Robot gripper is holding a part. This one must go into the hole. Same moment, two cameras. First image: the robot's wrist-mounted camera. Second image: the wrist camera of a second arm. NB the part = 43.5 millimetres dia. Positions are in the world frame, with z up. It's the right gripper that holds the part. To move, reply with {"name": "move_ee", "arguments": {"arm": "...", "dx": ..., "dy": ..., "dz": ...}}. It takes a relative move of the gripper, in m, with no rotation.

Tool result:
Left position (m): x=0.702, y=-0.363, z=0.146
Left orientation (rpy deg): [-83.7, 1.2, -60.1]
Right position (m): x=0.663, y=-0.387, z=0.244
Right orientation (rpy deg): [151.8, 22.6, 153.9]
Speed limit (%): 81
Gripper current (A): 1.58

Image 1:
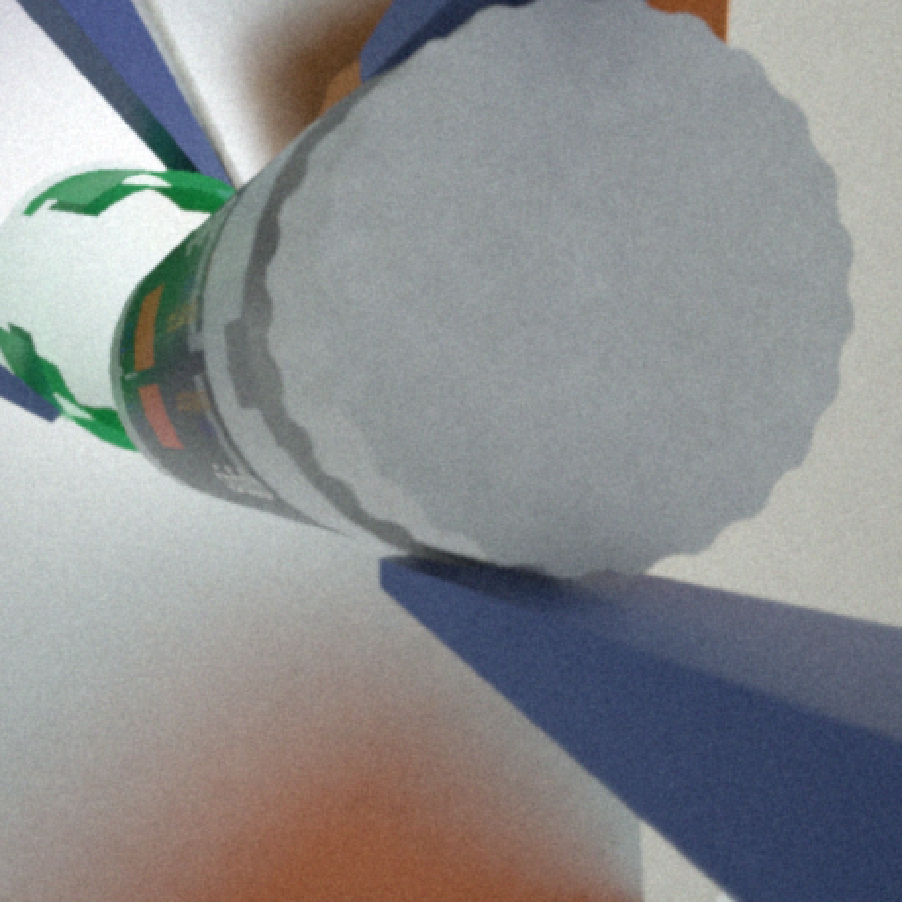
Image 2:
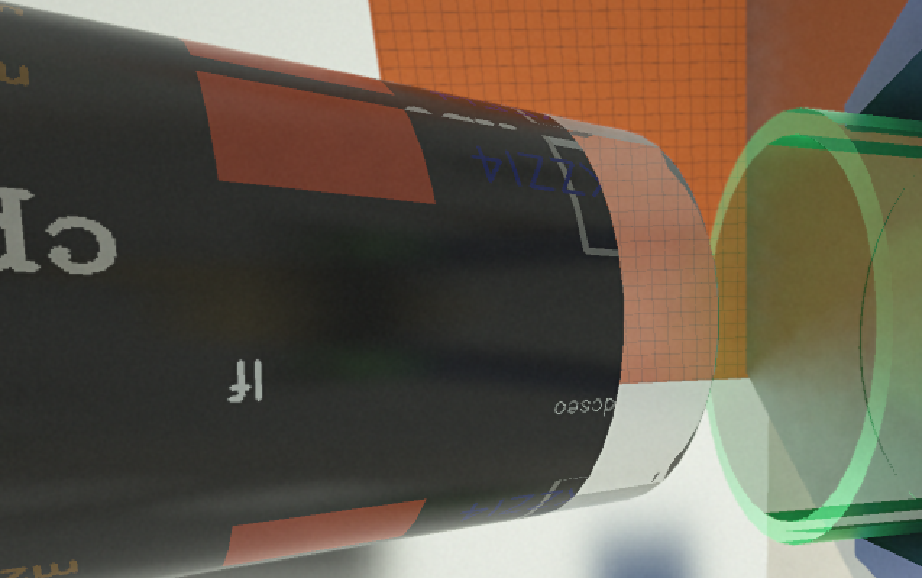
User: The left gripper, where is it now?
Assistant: x=0.702, y=-0.363, z=0.146
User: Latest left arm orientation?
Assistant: [-83.7, 1.2, -60.1]
